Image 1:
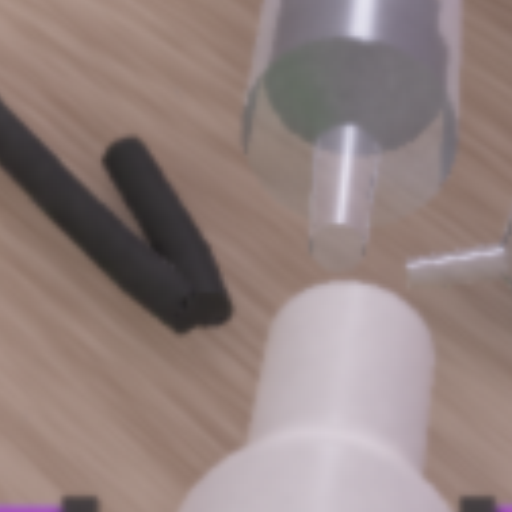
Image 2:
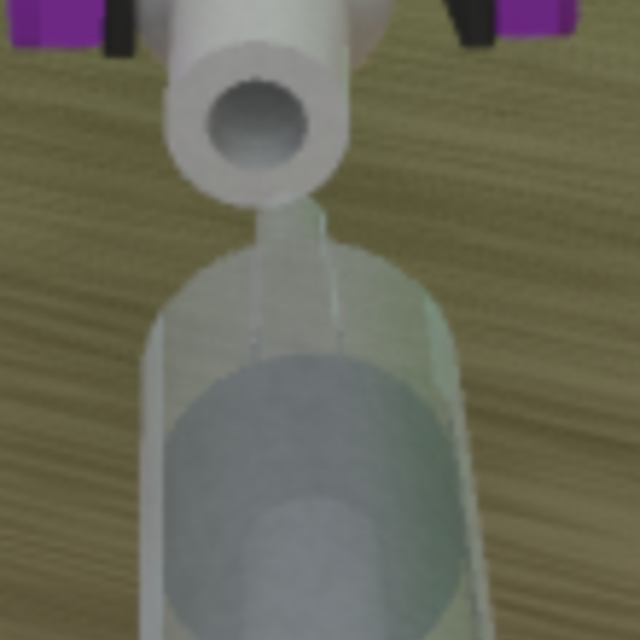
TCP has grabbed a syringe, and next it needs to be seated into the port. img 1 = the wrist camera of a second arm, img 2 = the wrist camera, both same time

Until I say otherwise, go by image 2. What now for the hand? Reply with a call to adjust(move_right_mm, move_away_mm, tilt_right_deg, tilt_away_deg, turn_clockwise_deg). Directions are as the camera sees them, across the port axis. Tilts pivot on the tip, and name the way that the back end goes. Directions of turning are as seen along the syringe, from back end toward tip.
adjust(-1.9, 0.0, -2, -2, 0)
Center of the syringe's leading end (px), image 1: x=337, y=247
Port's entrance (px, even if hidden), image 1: x=350, y=352
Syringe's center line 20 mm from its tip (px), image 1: x=352, y=105
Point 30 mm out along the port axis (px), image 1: x=386, y=112
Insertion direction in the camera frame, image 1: [-0.13, 0.40, -0.91]
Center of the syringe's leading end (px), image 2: x=290, y=222
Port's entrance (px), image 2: x=257, y=125
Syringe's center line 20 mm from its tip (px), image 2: x=302, y=423
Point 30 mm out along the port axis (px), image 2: x=250, y=393
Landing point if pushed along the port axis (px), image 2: x=290, y=126
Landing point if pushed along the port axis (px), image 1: x=320, y=350

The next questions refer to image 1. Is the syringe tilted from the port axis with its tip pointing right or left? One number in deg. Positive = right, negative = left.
2
